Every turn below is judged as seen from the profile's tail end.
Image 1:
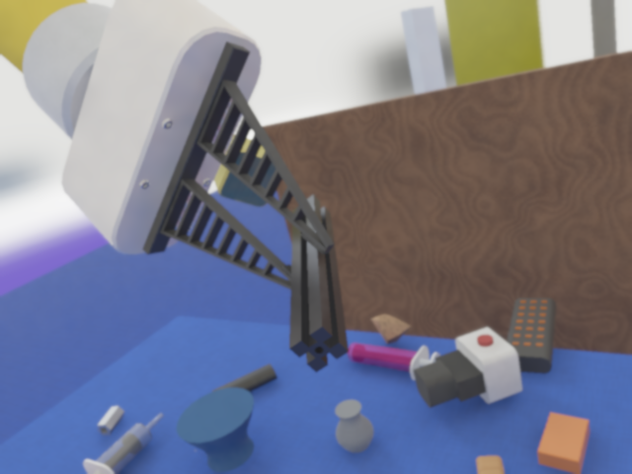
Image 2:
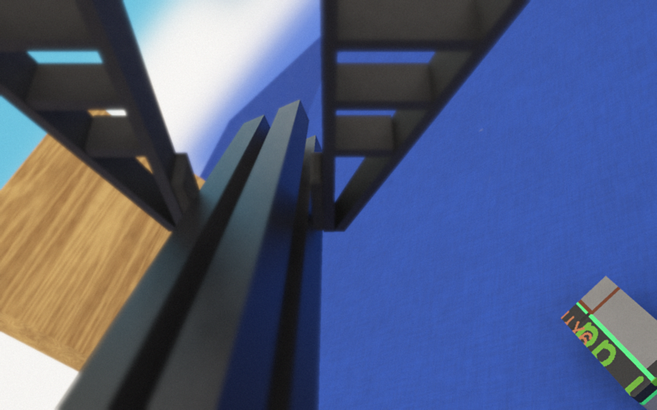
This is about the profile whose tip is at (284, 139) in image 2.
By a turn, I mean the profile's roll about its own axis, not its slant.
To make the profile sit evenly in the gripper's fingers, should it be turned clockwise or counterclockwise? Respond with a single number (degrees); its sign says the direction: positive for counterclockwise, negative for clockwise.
-23

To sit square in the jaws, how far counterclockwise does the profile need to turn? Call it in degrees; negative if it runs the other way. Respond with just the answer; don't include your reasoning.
-23

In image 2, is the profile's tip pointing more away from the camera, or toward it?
away
